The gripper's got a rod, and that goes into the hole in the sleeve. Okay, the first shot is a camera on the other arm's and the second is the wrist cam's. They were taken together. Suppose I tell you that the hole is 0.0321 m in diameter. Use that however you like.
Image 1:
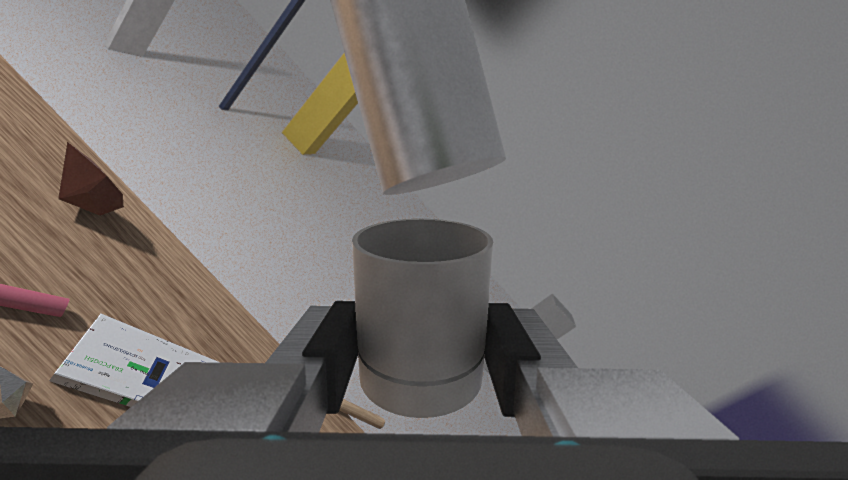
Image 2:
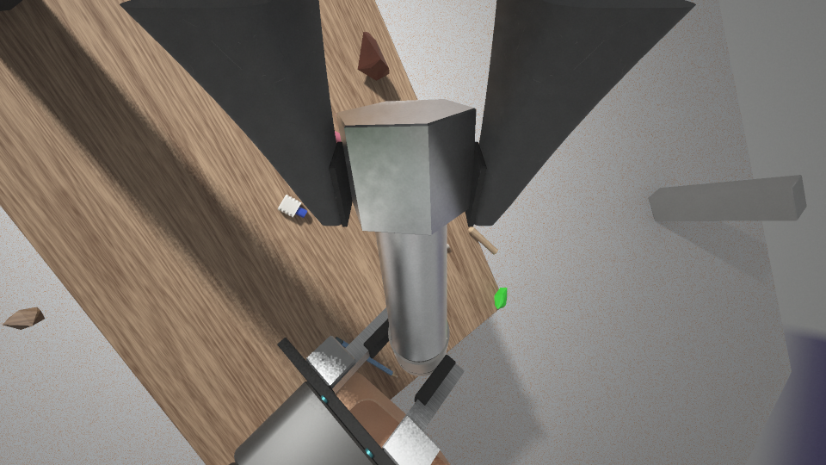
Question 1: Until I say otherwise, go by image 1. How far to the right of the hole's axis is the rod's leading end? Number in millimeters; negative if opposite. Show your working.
Tip at (443, 177), hole at (422, 237)
Gap along the axis ≈ 15.8 mm
Pushed straight in, it lands at (441, 244)
Its miss has a component of 19.3 px right
Scale that way ≈ 4.13 px/mm
Offset = 19.3 / 4.13 = 4.7 mm
Answer: +4.7
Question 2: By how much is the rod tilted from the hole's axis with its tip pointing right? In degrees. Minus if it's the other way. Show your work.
Tip at (443, 177)
30 mm back along its center line: (408, 44)
If it were straight, that would be at (448, 23)
The difference has a component of 40.8 px left
At about 4.82 px/mm, that's 40.8 / 4.82 = 8.5 mm
Its tail end leans asin(8.5 / 30) = 16° that way, so its tip points right
Answer: +16
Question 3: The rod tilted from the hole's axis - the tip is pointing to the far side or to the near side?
Near side
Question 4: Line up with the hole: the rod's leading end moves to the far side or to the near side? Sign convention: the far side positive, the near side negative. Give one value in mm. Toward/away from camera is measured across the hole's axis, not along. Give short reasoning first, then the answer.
Image 1: tip at (443, 177), hole at (422, 237)
Image 2: tip at (418, 335), hole at (418, 331)
Let g be the gap along the axis, d the offset away from image 1's camera, and s the offset to the right in image 1
s ≈ 4.7 mm
In image 1 it looks 13.5 mm out along the axis: 0.95 g + 0.32 d - 0.01 s = 13.5
In image 2 it looks -0.1 mm across the axis (right is positive): 0.73 d + 0.68 s = -0.1
Solving: g = 15.8 mm, d = -4.5 mm
Answer: +4.5
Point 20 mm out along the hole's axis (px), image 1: (423, 155)
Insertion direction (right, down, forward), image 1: [-0.01, 0.94, 0.35]
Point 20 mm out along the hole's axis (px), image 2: (417, 320)
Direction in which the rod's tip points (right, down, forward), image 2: [0.07, 0.85, 0.52]
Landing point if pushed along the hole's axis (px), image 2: (419, 343)
